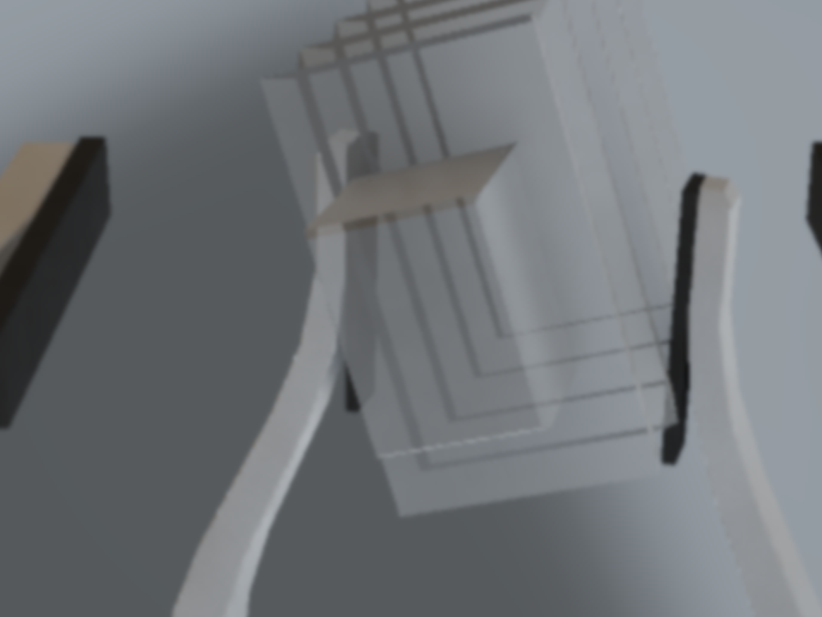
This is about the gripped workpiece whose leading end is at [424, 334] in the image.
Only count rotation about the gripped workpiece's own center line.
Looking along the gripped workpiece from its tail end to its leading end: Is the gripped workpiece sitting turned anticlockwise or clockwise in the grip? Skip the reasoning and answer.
Clockwise

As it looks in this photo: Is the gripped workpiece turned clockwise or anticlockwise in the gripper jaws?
Anticlockwise

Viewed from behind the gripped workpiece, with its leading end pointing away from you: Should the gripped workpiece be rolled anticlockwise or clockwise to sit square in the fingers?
Anticlockwise

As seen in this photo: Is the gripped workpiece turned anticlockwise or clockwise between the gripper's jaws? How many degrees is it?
Anticlockwise, 19°
